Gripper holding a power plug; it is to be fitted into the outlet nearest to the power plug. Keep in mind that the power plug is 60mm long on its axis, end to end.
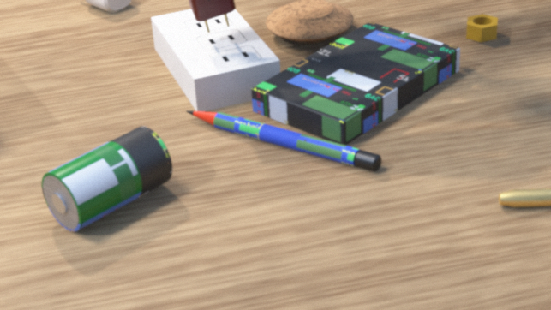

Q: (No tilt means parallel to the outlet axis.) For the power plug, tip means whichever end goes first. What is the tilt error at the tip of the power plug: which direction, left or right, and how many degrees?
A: Right, 6°
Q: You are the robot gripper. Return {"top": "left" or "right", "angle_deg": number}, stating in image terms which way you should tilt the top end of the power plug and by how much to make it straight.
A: {"top": "right", "angle_deg": 6}
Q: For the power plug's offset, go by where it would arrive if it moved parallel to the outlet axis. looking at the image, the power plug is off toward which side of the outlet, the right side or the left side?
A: the left side
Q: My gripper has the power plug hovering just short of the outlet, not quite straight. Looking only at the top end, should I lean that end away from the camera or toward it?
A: Away from the camera.
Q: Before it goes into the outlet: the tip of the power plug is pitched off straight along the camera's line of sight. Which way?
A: Away from the lens
